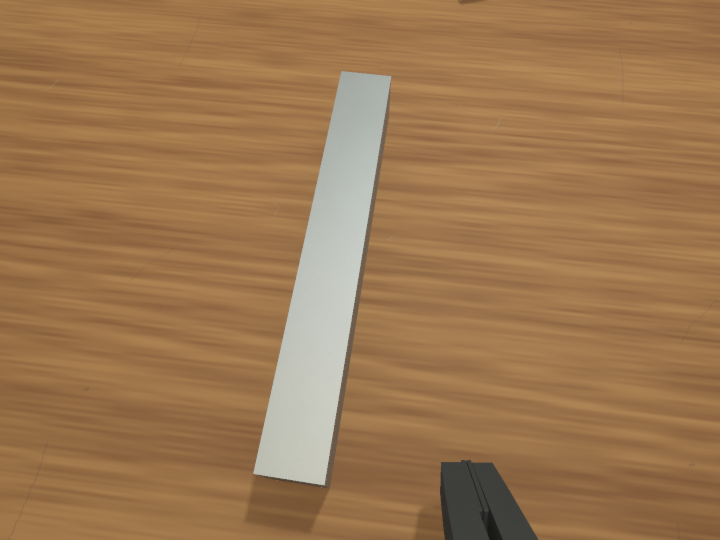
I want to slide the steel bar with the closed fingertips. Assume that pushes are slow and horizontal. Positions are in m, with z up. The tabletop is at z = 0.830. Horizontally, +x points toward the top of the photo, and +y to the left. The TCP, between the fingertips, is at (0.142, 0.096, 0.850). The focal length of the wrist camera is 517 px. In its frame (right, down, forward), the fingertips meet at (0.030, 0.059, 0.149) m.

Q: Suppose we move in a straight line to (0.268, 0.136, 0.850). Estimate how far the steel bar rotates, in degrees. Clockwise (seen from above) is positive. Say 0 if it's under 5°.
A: -14
